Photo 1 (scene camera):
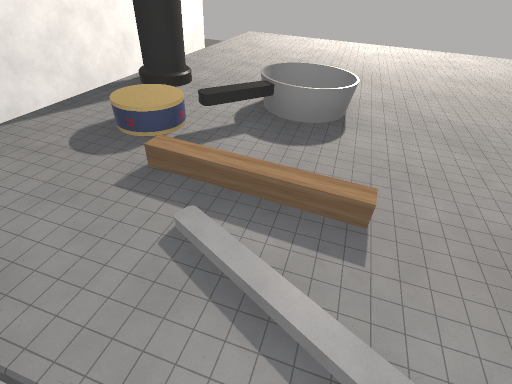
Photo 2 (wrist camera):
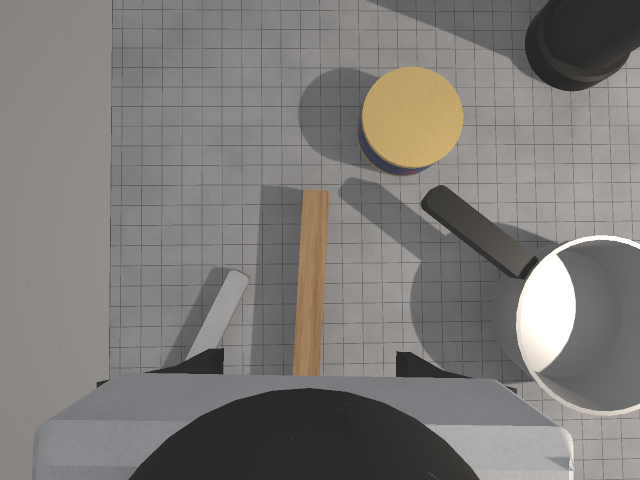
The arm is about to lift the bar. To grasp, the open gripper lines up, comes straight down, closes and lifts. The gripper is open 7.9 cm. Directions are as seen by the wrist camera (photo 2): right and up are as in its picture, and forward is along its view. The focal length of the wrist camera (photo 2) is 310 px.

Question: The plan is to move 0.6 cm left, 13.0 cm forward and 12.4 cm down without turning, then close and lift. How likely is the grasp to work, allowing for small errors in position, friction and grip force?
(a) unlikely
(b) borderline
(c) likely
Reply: a

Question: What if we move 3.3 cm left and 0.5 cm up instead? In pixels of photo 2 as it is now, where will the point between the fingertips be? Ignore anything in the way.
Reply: (238, 356)

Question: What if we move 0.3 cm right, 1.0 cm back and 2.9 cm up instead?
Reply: (316, 309)
